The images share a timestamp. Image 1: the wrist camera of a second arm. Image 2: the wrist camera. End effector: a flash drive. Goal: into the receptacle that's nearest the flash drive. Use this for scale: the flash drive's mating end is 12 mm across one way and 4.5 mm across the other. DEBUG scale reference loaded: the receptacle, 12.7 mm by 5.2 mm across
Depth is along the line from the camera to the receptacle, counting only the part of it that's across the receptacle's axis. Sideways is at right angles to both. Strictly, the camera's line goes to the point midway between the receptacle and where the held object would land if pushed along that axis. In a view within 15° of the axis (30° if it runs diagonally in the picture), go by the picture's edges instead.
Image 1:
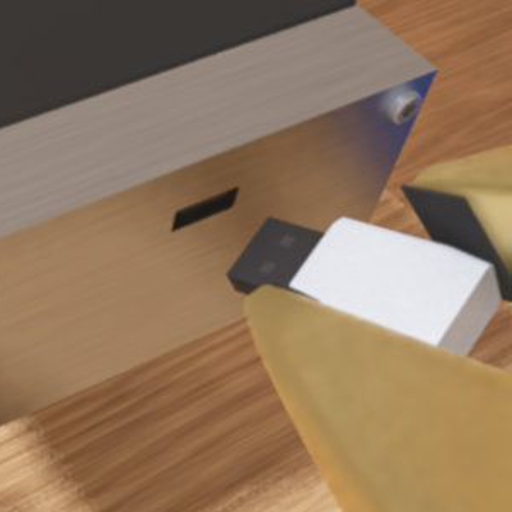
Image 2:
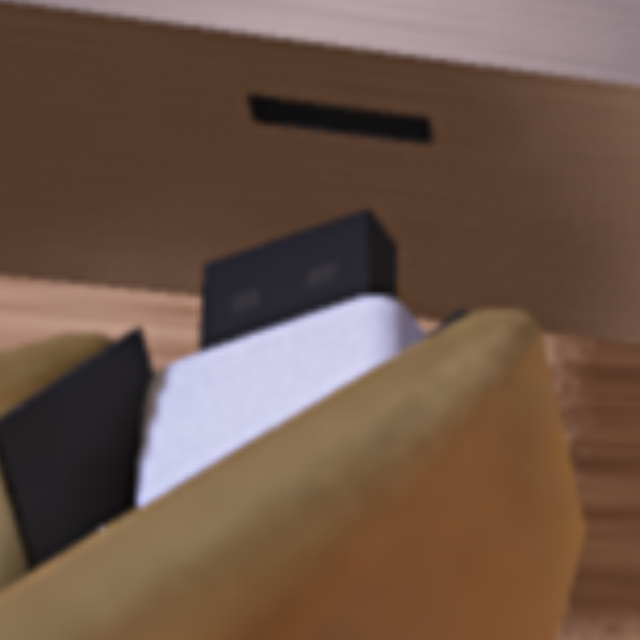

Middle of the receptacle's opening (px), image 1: (205, 209)
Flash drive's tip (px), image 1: (251, 253)
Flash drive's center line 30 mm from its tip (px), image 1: (434, 313)
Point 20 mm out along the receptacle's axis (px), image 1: (283, 294)
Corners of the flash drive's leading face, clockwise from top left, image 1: (267, 215), (276, 233), (234, 291), (224, 274)
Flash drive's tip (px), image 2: (301, 253)
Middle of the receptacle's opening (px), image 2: (341, 119)
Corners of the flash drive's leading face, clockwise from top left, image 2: (200, 262), (369, 205), (398, 244), (233, 301)
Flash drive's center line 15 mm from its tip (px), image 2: (298, 400)
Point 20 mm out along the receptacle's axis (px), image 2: (276, 363)
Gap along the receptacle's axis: 11.7 mm
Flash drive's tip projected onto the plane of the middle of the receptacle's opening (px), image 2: (338, 112)
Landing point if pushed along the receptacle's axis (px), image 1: (206, 204)

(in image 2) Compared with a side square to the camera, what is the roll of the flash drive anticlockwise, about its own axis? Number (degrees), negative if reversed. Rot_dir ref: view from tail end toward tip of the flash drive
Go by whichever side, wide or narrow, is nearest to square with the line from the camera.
27

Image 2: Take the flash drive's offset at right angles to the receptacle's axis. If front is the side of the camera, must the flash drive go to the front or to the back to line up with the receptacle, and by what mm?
To the back, 1.1 mm.

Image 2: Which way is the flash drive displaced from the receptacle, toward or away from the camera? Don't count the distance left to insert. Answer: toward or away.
toward

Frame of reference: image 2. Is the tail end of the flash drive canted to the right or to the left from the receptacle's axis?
Right

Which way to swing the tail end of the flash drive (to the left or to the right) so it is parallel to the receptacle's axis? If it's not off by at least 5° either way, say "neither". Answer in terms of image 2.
Left

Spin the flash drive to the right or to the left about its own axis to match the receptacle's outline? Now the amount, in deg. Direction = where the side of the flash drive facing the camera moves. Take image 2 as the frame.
Right, 24°

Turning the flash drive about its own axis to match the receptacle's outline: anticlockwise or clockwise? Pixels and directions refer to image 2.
Clockwise

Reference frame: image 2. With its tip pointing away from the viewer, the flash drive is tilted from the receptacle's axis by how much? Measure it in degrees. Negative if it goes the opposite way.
25
